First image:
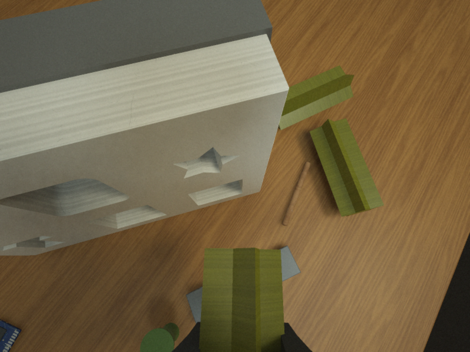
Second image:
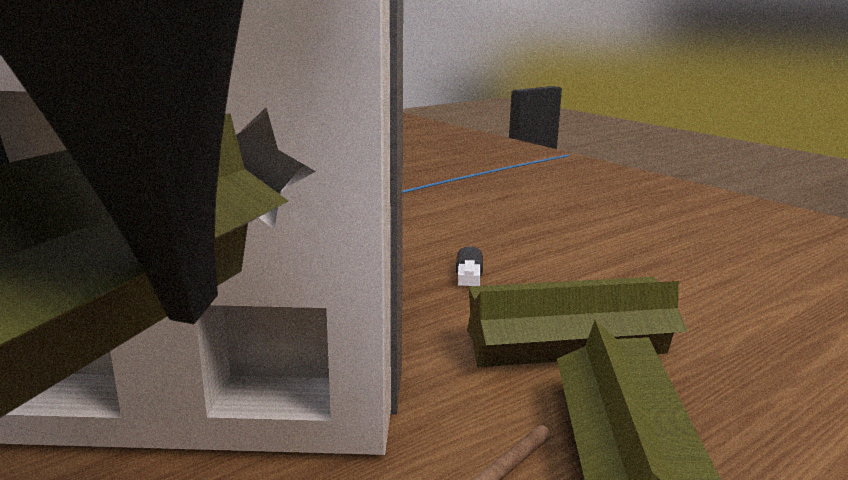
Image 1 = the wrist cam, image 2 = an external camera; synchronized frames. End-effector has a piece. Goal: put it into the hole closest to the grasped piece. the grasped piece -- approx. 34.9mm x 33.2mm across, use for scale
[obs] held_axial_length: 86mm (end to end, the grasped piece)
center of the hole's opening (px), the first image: (206, 164)
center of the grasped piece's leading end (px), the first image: (240, 249)
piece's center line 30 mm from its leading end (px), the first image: (240, 324)
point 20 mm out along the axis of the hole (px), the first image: (215, 198)
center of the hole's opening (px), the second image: (249, 170)
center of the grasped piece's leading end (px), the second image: (213, 192)
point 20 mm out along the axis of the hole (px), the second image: (229, 189)
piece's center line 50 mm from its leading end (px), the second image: (16, 269)
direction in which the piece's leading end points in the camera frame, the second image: [0.31, -0.30, 0.90]
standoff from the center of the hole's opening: 48.3 mm
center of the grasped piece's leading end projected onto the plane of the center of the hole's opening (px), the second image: (267, 145)
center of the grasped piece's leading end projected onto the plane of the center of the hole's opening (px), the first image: (214, 156)
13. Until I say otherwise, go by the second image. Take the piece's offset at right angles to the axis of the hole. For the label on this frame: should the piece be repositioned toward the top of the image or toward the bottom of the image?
Bottom
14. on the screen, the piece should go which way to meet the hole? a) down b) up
a
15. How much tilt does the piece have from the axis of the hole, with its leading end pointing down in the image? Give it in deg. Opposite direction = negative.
2
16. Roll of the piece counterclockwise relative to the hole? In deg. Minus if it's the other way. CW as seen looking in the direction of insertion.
0
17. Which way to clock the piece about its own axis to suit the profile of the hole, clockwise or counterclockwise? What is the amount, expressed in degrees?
0°
